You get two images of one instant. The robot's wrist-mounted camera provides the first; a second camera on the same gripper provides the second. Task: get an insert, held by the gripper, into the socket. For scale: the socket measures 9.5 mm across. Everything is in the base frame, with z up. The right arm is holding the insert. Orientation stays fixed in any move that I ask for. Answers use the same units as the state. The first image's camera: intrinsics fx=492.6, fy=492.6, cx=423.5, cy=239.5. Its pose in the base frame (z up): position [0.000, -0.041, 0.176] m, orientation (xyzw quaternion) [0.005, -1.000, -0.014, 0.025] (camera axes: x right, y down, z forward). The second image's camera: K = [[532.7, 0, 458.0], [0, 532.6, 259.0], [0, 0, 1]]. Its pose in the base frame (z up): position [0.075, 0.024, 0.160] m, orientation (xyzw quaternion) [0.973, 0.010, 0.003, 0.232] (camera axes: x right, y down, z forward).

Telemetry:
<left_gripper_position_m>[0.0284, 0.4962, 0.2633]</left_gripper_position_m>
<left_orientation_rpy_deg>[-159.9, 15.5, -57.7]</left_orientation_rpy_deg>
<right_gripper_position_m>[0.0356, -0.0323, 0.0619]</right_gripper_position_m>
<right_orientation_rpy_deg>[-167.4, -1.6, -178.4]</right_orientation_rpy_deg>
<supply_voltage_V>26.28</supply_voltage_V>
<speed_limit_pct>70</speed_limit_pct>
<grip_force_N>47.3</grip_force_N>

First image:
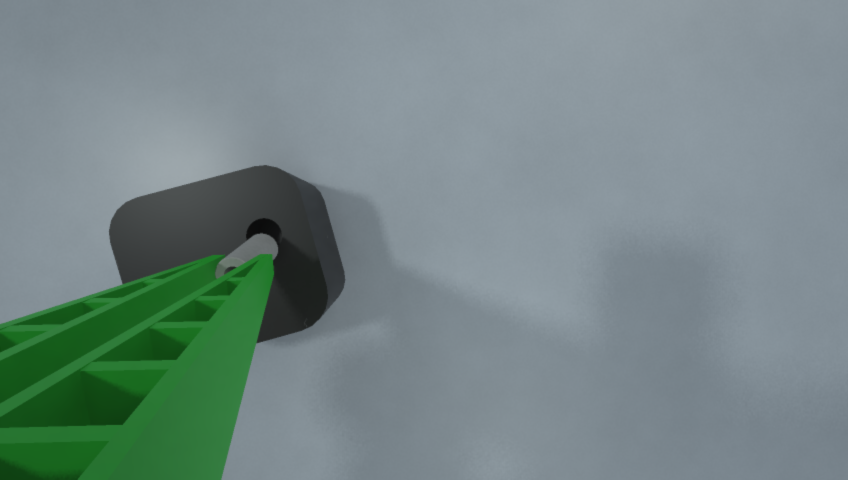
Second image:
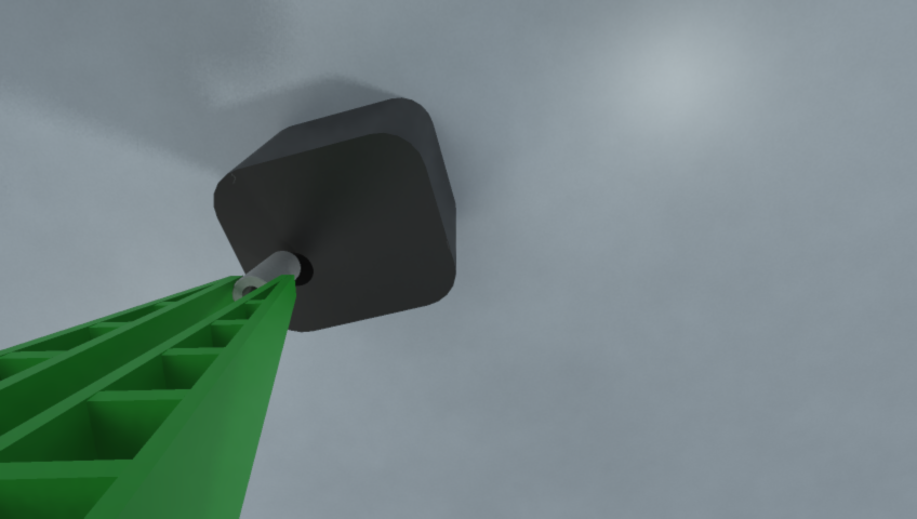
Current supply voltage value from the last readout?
26.28 V

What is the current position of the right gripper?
[0.0356, -0.0323, 0.0619]

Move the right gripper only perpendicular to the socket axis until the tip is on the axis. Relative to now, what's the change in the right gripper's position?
[0.0009, -0.0032, 0.0000]
